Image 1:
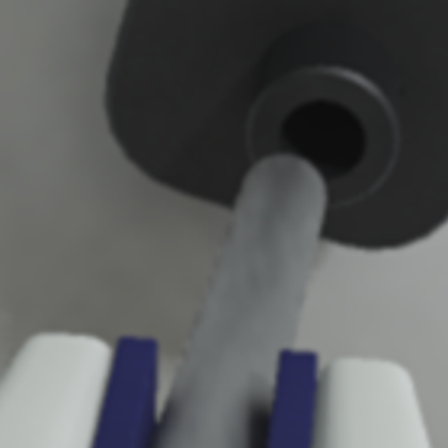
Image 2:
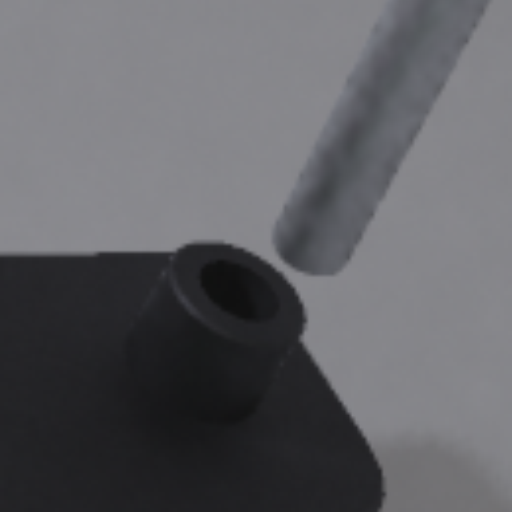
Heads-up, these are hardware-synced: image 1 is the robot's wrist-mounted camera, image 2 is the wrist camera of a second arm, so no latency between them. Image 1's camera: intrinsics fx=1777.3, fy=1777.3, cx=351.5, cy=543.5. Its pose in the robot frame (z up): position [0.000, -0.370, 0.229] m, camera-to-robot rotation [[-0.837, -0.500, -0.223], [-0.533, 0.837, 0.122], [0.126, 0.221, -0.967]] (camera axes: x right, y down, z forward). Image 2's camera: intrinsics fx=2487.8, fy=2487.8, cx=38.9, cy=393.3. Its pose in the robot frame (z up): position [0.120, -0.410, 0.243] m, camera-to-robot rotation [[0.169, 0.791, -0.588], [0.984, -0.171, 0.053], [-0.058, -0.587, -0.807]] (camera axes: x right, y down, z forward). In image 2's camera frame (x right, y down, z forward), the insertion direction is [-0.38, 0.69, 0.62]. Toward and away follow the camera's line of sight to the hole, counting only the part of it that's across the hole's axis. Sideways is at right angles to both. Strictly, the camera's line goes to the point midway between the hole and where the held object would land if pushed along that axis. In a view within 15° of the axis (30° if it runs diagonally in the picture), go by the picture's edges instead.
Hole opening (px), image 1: (322, 140)
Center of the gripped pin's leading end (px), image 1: (283, 196)
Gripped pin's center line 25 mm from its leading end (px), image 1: (254, 300)
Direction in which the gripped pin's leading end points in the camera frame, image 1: [0.05, -0.48, 0.88]
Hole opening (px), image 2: (239, 290)
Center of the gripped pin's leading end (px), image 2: (310, 244)
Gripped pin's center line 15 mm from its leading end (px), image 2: (372, 126)
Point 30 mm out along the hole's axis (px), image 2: (395, 30)
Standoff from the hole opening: 0.79 cm
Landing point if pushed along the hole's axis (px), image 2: (271, 309)
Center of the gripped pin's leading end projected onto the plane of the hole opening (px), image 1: (289, 153)
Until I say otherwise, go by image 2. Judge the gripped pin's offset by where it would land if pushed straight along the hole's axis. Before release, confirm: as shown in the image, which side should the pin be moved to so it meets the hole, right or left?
Left
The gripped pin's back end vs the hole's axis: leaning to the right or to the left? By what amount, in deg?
Left, 3°
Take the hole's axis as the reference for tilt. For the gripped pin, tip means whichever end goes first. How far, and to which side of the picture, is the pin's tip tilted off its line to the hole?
3° to the right
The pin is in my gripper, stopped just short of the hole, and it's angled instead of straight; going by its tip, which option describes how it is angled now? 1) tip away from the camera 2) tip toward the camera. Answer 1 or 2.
1
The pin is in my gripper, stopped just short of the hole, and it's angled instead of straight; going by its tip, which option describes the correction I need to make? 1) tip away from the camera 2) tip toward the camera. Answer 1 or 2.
2
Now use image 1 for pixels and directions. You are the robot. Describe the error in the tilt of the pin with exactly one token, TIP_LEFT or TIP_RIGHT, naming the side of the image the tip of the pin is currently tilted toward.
TIP_RIGHT
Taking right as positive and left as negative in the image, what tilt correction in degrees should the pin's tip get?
-2°
